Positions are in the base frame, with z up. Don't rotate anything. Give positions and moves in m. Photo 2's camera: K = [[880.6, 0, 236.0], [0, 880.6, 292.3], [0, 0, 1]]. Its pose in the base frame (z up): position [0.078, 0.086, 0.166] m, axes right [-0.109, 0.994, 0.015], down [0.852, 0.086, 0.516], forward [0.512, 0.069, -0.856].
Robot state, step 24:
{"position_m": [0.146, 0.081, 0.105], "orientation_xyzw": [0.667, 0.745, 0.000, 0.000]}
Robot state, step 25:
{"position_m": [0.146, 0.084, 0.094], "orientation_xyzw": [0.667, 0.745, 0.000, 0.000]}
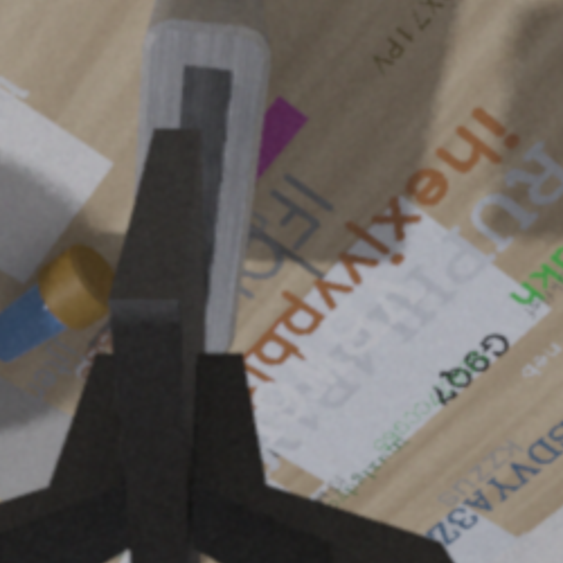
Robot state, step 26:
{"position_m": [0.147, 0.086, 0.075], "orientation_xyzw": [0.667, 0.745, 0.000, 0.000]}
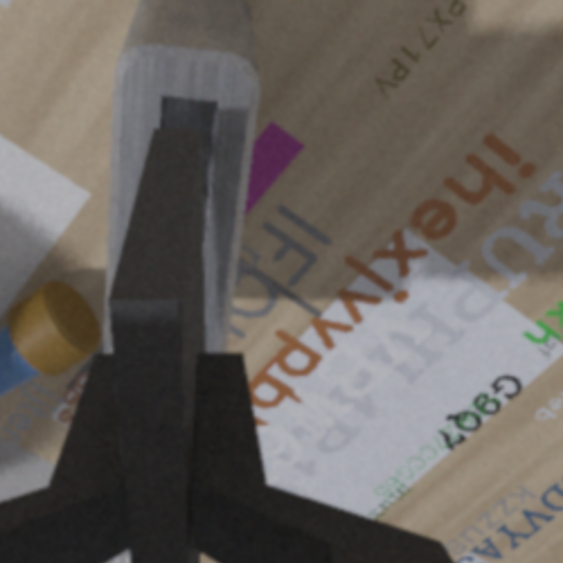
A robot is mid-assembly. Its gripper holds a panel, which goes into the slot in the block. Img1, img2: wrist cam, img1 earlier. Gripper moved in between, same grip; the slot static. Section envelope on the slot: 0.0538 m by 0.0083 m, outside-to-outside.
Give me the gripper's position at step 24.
[0.146, 0.081, 0.105]
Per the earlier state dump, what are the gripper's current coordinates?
[0.147, 0.086, 0.075]
